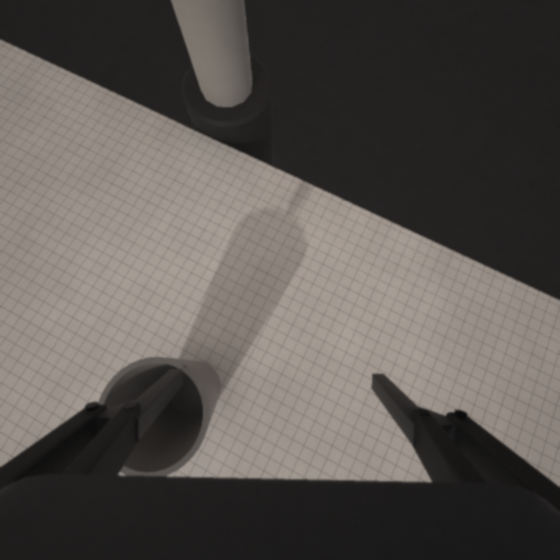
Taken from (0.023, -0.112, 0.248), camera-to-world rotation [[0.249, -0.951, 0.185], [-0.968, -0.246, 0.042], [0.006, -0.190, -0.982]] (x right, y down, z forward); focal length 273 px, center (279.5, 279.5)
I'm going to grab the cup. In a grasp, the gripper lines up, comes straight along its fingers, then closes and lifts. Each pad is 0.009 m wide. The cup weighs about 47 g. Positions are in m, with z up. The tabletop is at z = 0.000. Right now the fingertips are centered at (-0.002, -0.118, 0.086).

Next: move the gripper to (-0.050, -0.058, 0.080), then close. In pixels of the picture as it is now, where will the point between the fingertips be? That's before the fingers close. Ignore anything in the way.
(153, 436)

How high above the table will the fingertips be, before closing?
0.080 m

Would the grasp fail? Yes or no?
Yes
